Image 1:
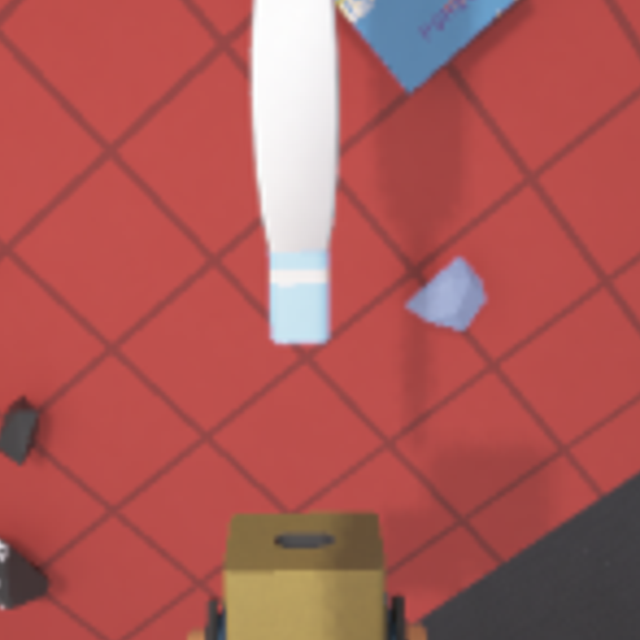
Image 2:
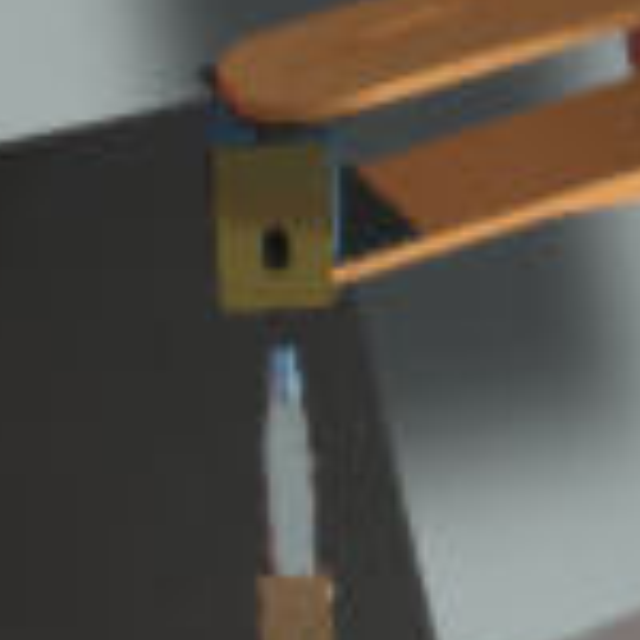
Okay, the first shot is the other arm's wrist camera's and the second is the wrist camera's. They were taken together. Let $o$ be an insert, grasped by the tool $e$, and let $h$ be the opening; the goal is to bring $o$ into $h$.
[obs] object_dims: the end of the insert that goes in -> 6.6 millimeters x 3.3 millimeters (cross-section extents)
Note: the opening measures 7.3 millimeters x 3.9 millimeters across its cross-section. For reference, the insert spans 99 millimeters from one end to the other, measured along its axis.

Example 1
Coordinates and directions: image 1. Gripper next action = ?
It's lined up and straight, so push it straight in.
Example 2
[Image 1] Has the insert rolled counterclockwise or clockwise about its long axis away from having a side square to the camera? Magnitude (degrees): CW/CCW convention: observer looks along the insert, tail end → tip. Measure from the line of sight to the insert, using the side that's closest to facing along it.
Hard to tell from this view: probably between 9° clockwise and 27° counterclockwise. A closer look or another angle would help.
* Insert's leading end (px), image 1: (300, 338)
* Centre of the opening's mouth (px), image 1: (304, 540)
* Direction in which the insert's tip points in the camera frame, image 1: [0.02, 0.92, 0.38]
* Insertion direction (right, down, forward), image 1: [0.02, 0.92, 0.38]
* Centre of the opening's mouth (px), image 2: (275, 250)
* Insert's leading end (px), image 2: (282, 367)
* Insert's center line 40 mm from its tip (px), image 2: (295, 602)
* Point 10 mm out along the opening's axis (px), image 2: (278, 293)
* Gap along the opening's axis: 25.6 mm
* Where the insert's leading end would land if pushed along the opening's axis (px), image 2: (275, 250)
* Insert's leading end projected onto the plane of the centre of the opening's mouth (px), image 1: (304, 540)
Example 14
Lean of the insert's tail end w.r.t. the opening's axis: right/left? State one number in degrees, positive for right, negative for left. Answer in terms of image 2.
0
